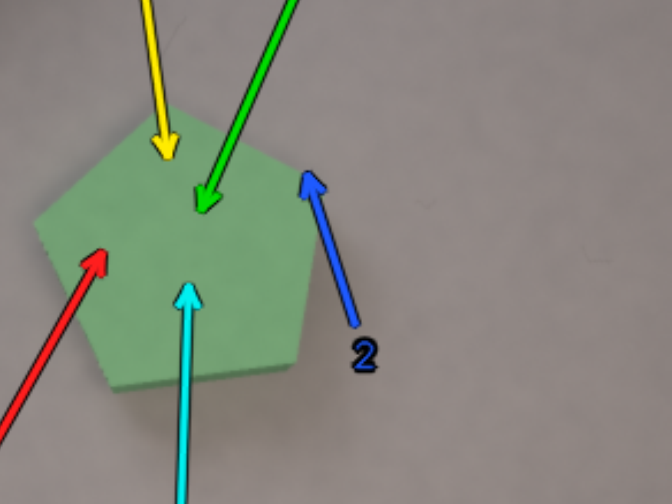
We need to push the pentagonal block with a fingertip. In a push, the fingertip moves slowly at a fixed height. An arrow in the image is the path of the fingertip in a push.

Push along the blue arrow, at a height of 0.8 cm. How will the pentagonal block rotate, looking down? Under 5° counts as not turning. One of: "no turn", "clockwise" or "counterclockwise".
counterclockwise
